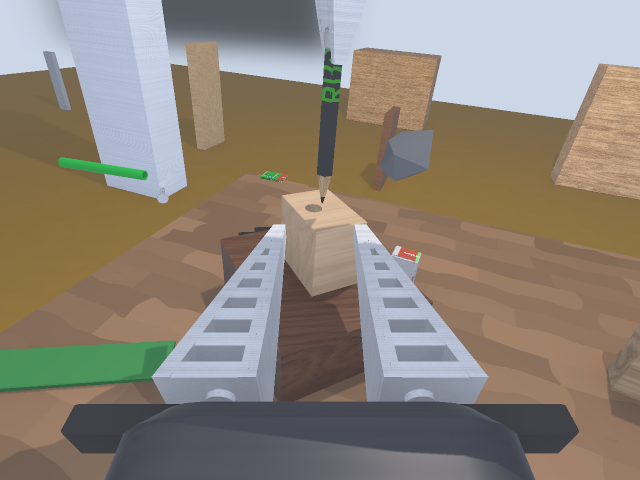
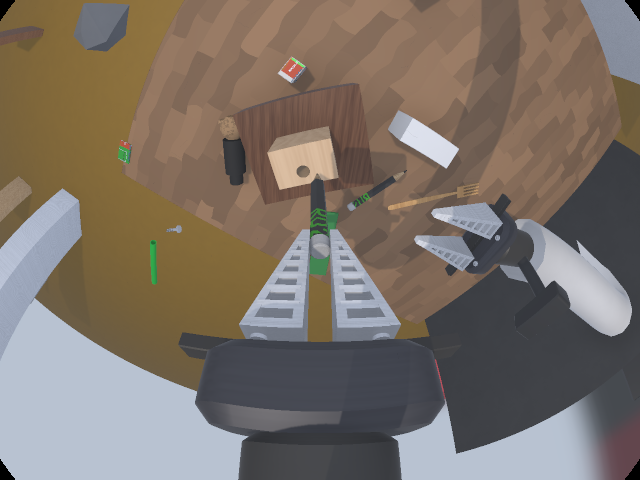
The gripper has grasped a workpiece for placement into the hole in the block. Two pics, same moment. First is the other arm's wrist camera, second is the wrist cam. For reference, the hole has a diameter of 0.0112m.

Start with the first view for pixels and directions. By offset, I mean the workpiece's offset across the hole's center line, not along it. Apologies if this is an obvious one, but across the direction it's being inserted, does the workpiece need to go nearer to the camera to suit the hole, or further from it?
further
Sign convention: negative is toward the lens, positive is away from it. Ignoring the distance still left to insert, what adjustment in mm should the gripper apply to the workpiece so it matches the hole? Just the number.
10.8
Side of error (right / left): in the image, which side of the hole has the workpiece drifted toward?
Right
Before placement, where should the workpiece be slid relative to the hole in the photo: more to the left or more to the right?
It should be slid more to the left.
